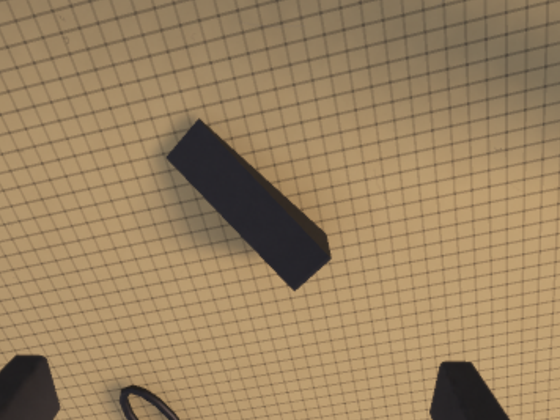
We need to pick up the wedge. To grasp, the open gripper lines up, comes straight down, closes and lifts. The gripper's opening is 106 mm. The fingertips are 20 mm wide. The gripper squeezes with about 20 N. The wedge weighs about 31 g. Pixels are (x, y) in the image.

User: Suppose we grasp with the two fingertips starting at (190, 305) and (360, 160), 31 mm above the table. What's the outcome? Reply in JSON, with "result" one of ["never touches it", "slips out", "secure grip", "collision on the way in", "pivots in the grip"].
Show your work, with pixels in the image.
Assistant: Way in: clear.
Between the pads: nothing. They close 7 mm short of it.
Answer: {"result": "never touches it"}
